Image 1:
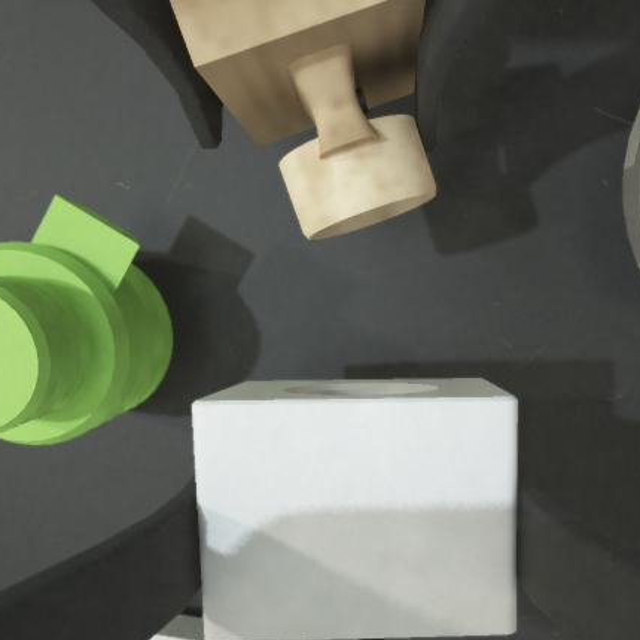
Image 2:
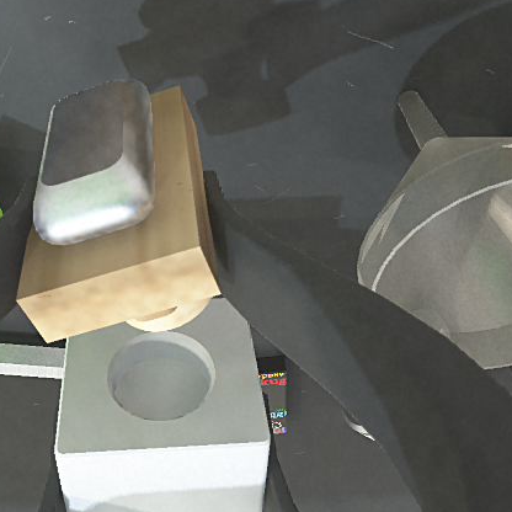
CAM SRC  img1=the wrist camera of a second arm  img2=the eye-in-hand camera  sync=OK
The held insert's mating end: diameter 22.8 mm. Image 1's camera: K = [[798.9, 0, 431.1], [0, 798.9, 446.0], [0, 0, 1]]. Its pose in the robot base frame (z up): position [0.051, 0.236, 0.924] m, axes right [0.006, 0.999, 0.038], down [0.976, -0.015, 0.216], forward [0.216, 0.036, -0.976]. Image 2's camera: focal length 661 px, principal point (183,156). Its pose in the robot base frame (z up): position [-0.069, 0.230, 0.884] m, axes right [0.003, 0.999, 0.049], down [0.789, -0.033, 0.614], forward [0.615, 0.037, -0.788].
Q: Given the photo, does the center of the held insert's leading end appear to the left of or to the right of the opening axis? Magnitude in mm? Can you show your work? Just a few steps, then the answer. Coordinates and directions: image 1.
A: Tip at (372,217), opening at (362,388)
Gap along the axis ≈ 27.8 mm
Pushed straight in, it lands at (375,388)
Its miss has a component of 13.4 px to the right
Scale that way ≈ 5.99 px/mm
Offset = 13.4 / 5.99 = 2.2 mm
Answer: right, 2.2 mm
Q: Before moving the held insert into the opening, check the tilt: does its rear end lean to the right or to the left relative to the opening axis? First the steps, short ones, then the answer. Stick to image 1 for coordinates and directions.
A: Tip at (372,217)
30 mm back along its center line: (307,28)
If it were straight, that would be at (368,20)
The difference has a component of 61.0 px to the left
At about 6.44 px/mm, that's 61.0 / 6.44 = 9.5 mm
Its rear end leans asin(9.5 / 30) = 18° that way, so its tip points to the right
Answer: left
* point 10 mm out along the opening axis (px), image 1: (360,328)
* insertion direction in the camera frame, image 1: [0.01, 0.99, 0.15]
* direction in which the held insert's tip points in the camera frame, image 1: [0.32, 0.93, 0.18]
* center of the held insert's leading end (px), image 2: (168,290)
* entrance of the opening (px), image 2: (161,373)
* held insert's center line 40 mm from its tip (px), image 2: (95,148)
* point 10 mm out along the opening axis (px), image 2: (160,345)
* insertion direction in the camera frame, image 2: [0.01, 0.83, 0.56]
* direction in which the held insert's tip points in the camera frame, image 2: [0.32, 0.76, 0.56]
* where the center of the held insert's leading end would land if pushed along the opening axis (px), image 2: (170,372)
